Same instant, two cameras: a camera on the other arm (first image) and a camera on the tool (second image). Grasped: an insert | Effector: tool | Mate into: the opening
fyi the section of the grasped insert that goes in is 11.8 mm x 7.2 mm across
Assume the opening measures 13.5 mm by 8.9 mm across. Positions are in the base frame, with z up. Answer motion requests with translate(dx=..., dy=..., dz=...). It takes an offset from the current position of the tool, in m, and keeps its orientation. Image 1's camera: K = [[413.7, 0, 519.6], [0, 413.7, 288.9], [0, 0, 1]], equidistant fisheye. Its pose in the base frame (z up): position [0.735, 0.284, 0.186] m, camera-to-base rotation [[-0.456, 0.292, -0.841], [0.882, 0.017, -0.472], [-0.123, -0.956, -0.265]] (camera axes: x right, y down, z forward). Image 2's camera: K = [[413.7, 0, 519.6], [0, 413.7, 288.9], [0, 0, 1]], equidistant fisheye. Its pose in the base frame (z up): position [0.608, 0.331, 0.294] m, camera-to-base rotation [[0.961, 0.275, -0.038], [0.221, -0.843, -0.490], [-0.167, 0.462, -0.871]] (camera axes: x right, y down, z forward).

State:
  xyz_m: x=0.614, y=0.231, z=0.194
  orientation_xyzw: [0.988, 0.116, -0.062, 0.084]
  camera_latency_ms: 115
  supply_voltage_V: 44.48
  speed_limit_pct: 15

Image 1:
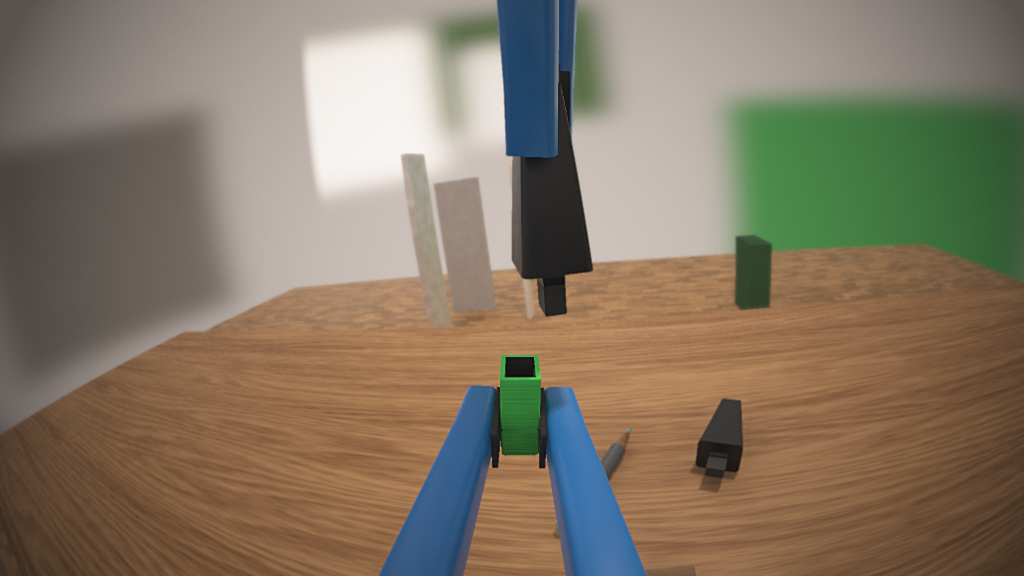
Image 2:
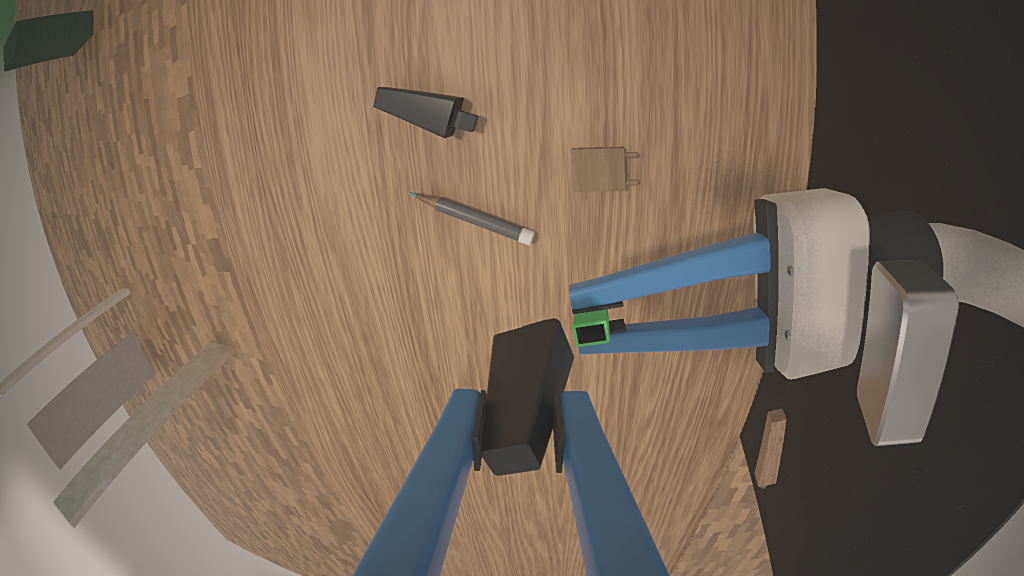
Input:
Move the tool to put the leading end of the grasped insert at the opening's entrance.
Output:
translate(dx=0.025, dy=-0.001, dz=-0.009)

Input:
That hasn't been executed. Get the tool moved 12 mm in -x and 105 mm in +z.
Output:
translate(dx=-0.012, dy=0.000, dz=0.105)
